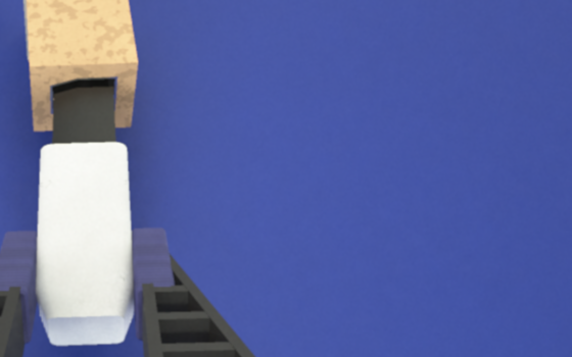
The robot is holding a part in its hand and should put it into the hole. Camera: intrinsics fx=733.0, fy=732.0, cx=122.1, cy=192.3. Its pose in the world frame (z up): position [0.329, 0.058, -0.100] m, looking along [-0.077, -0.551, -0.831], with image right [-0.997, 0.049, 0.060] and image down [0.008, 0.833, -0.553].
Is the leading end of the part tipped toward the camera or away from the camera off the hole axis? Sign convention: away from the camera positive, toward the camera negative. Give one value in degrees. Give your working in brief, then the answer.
Leading end at (84, 106)
50 mm back along its center line: (85, 290)
If it were straight, that would be at (103, 295)
The difference has a component of 6.1 px toward the camera
At about 2.17 px/mm, that's 6.1 / 2.17 = 2.8 mm
Its back end leans asin(2.8 / 50) = 3° that way, so its leading end points away from the camera
=> 3

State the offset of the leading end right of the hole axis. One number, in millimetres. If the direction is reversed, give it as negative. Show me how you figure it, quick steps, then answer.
Leading end at (84, 106), hole at (83, 98)
Gap along the axis ≈ 2.3 mm
Pushed straight in, it lands at (83, 98)
Its miss has a component of 0.4 px right
Scale that way ≈ 4.16 px/mm
Offset = 0.4 / 4.16 = 0.1 mm
=> 0.1

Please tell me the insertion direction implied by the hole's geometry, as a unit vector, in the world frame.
[0.05, -1.00, 0.00]

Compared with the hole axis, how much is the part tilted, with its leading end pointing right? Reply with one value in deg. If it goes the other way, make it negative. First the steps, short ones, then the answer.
Leading end at (84, 106)
50 mm back along its center line: (85, 290)
If it were straight, that would be at (103, 295)
The difference has a component of 16.6 px left
At about 5.0 px/mm, that's 16.6 / 5.0 = 3.3 mm
Its back end leans asin(3.3 / 50) = 4° that way, so its leading end points right
=> 4

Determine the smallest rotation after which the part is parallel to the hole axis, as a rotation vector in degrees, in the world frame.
[-3, 0, 4]
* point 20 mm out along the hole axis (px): (89, 165)
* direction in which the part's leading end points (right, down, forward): [-0.04, -0.80, 0.59]
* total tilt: 5°
